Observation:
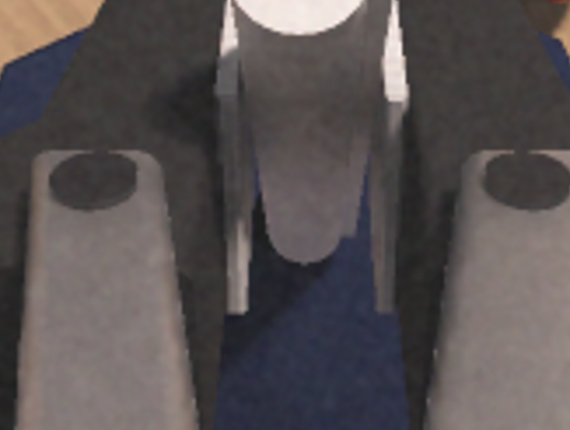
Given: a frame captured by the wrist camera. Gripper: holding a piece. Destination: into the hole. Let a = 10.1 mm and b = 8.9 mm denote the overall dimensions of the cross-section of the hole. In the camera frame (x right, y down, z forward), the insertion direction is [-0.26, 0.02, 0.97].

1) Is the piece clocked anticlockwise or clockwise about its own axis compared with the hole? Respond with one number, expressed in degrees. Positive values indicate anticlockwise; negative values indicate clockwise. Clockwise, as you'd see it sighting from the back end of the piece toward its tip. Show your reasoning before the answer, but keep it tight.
Across its tip, its midline runs from (261, 226) to (348, 226)
Matched to the hole, that would run from (277, 259) to (332, 193)
So it's rolled about 51° clockwise
Answer: -51
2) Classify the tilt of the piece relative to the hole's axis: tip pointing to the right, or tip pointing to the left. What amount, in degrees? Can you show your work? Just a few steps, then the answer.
Tip at (305, 226)
50 mm back along its center line: (301, 63)
If it were straight, that would be at (499, 276)
The difference has a component of 180.0 px to the left
At about 14.6 px/mm, that's 180.0 / 14.6 = 12.3 mm
Its back end leans asin(12.3 / 50) = 14° that way, so its tip points to the right
Answer: right, 14°
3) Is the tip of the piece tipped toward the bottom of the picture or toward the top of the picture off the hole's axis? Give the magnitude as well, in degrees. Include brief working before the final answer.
Tip at (305, 226)
50 mm back along its center line: (301, 63)
If it were straight, that would be at (499, 276)
The difference has a component of 212.7 px toward the top of the picture
At about 15.41 px/mm, that's 212.7 / 15.41 = 13.8 mm
Its back end leans asin(13.8 / 50) = 16° that way, so its tip points toward the bottom of the picture
Answer: down, 16°
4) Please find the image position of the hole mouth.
(294, 220)
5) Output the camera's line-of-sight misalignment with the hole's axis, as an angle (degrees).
15°
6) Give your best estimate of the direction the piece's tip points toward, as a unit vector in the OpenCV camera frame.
[0.00, 0.29, 0.96]
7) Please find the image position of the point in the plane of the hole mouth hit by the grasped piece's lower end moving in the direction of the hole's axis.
(299, 224)
